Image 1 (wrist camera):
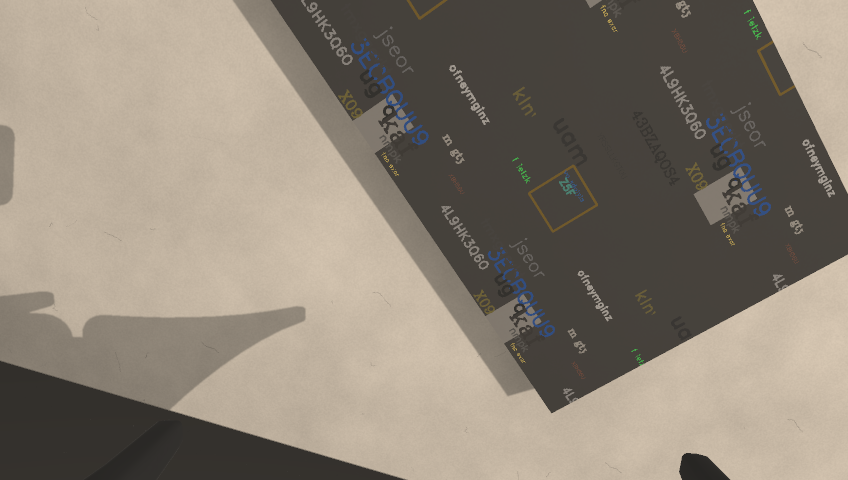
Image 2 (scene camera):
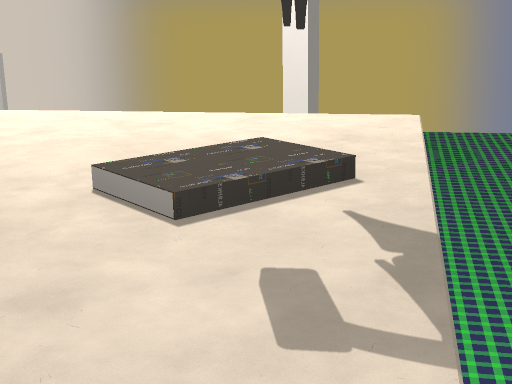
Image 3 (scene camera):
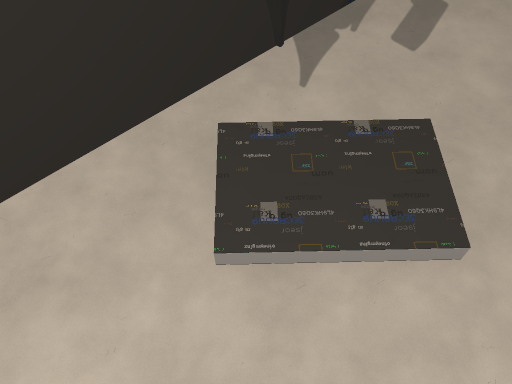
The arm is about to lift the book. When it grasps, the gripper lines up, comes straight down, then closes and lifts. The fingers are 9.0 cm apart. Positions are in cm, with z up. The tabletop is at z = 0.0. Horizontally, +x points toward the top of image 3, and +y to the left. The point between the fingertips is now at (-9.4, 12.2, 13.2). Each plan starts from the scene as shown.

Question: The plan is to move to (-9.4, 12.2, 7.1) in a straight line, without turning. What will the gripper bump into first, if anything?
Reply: Nothing

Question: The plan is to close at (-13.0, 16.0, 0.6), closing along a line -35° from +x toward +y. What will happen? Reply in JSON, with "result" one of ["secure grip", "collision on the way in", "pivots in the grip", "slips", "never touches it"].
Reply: {"result": "collision on the way in"}

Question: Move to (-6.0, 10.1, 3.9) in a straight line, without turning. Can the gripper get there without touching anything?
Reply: Yes
